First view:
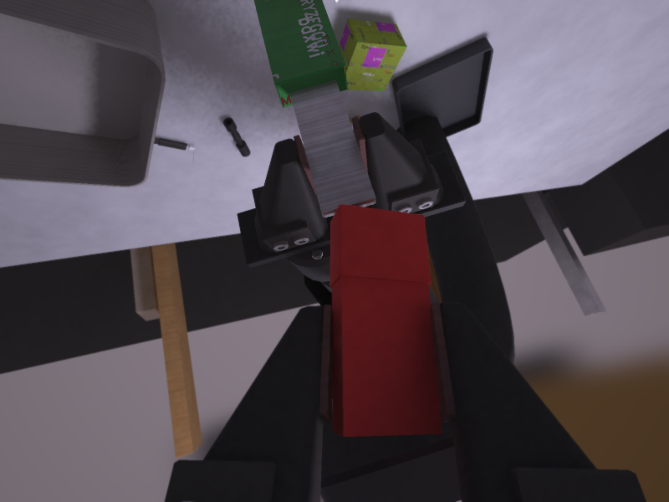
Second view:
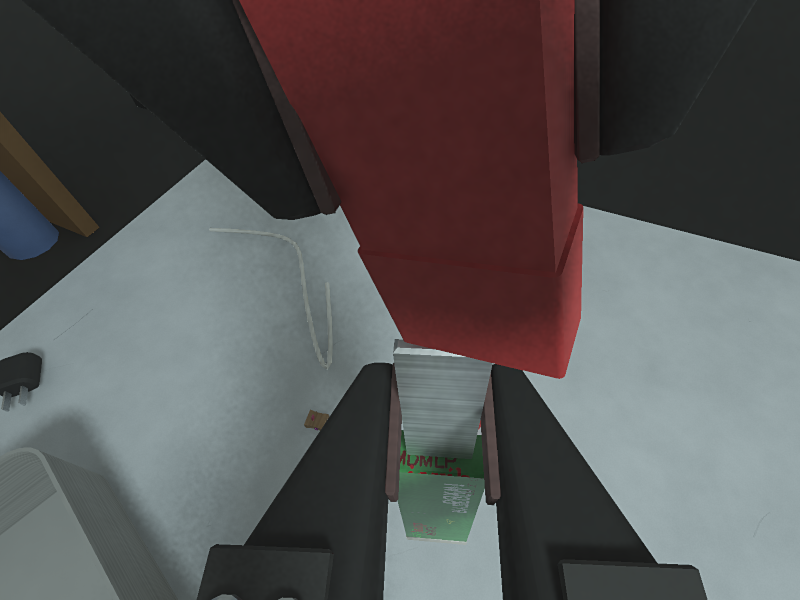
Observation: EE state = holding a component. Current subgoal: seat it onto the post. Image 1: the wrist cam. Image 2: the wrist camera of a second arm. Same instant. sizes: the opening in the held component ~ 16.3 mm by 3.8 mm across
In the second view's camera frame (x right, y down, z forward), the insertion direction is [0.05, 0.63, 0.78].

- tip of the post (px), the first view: [349, 209]
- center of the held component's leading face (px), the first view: [376, 218]
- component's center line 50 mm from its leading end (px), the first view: [385, 429]
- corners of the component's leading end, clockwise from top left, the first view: [339, 203], [425, 214], [407, 231], [329, 222]
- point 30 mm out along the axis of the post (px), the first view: [381, 316]
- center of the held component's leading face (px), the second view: [487, 329]
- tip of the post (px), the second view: [443, 346]
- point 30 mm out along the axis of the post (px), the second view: [449, 172]
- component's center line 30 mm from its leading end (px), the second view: [437, 131]
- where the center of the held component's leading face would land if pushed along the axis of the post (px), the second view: [484, 347]
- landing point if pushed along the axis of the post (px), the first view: [371, 203]
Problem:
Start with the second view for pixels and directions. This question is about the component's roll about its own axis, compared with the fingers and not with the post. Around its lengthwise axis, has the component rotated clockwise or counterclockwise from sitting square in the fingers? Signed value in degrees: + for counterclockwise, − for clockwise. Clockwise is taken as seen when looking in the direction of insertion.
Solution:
-21
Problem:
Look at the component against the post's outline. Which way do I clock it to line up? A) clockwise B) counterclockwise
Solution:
B
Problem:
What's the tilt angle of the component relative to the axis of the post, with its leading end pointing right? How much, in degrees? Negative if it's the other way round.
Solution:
14
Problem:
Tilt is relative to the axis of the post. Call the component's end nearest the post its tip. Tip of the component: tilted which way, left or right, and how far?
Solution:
14° to the right
